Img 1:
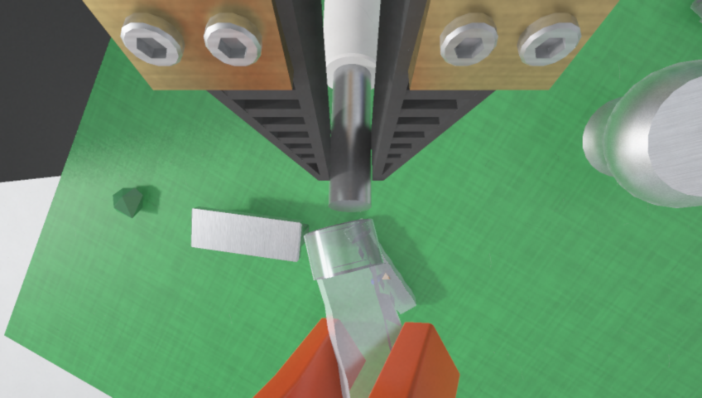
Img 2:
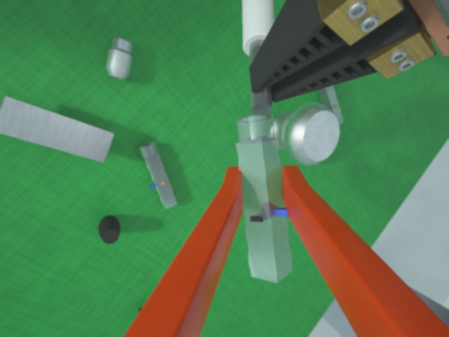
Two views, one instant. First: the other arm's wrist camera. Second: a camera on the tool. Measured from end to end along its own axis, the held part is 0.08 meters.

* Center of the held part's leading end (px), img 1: (338, 227)
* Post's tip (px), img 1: (349, 206)
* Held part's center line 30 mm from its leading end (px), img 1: (366, 344)
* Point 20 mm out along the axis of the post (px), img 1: (348, 285)
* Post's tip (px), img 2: (261, 109)
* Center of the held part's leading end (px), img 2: (254, 118)
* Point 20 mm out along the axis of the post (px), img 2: (263, 145)
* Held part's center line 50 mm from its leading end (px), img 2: (265, 215)
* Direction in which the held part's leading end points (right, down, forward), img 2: [-0.11, -0.99, 0.02]
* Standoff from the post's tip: 5.0 mm
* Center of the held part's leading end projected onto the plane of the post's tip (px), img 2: (254, 110)
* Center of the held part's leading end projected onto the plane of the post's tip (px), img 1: (338, 208)
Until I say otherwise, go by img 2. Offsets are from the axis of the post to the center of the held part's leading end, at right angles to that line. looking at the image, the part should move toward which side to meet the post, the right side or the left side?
the right side
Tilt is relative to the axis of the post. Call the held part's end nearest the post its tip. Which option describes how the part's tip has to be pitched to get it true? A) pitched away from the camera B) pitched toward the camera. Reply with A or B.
A
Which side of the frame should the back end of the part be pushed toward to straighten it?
Left
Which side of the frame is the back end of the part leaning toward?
Right
